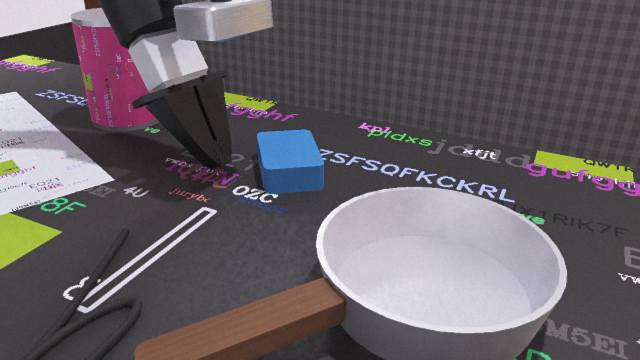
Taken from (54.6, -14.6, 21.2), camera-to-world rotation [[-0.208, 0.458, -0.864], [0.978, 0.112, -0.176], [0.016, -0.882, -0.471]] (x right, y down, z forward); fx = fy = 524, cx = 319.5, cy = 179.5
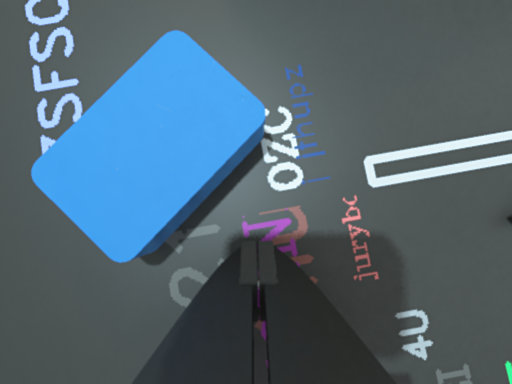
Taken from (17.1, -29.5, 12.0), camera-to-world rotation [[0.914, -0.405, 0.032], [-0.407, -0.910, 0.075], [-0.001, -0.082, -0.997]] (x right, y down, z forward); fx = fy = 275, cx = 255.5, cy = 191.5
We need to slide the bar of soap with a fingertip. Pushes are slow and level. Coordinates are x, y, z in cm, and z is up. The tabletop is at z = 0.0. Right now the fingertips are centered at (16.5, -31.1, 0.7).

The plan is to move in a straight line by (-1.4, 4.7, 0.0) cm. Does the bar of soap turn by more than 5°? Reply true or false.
false

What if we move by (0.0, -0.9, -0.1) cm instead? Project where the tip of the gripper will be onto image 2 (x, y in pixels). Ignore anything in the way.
(266, 279)
